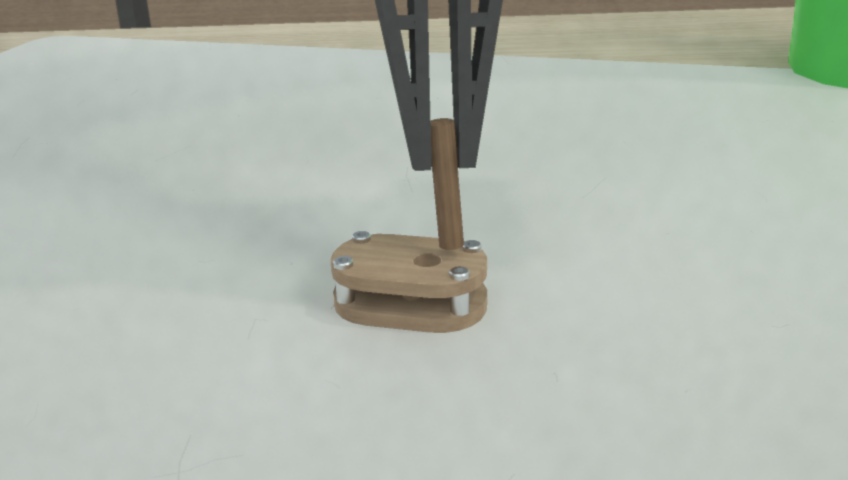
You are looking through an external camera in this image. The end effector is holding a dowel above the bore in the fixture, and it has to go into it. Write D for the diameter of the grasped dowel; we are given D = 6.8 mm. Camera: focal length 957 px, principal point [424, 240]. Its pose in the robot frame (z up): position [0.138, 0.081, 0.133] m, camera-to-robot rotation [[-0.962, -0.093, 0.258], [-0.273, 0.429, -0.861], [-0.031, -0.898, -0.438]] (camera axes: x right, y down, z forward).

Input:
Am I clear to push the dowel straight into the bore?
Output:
No. Swing the dowel's top 3 degrees right and 2 degrees towards the camera, pivoting on its tip. Shift the dowel 7 mm left and 2 mm towards the camera. Then push it straight in.

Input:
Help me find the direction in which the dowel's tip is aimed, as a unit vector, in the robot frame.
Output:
[-0.07, 0.02, -1.00]

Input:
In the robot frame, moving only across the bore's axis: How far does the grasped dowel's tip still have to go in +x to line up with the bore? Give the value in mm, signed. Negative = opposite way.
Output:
6

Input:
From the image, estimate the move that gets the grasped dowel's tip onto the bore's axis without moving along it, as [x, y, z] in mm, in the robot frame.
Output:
[5.9, 4.0, 0.0]

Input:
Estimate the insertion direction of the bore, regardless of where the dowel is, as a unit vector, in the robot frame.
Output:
[0.00, 0.00, -1.00]

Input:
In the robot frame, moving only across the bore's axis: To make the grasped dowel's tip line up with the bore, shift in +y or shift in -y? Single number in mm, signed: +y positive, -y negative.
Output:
4

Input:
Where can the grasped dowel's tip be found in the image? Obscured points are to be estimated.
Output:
[451, 244]

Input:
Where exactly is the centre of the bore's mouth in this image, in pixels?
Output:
[427, 260]

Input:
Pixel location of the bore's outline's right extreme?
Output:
[441, 259]

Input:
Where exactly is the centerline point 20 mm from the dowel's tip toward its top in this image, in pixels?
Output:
[445, 175]

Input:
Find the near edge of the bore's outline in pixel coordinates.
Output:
[427, 266]

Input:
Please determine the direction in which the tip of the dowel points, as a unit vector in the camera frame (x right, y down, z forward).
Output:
[0.09, 0.91, 0.40]

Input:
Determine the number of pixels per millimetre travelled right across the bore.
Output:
3.7

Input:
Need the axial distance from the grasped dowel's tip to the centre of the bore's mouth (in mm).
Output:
3

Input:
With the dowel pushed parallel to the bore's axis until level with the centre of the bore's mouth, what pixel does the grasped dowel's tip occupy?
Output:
[451, 255]

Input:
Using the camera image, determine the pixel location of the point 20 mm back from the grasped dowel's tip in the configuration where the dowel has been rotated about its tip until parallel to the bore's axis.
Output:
[450, 176]
